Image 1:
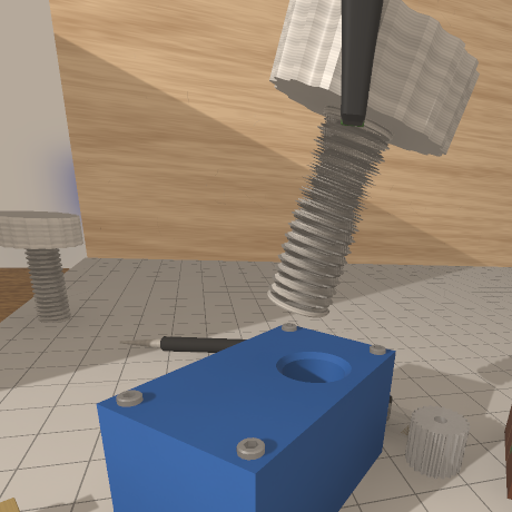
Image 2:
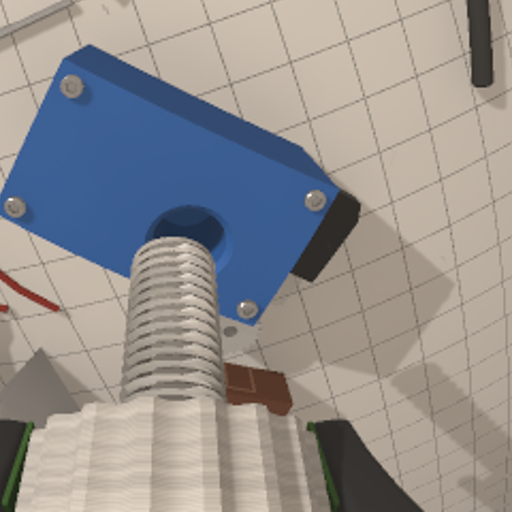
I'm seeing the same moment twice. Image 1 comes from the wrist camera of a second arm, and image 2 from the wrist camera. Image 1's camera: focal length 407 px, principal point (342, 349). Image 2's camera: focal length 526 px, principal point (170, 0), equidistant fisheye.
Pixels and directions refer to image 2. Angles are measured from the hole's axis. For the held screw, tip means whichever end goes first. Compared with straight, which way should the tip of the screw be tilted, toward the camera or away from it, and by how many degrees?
Away from the camera, 16°

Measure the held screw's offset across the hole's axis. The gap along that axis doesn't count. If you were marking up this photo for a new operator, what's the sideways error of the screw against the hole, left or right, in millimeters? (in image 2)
Left, 4 mm

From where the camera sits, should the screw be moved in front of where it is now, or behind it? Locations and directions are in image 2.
behind

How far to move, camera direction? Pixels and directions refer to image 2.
6 mm away from the camera.

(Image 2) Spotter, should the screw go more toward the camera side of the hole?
No
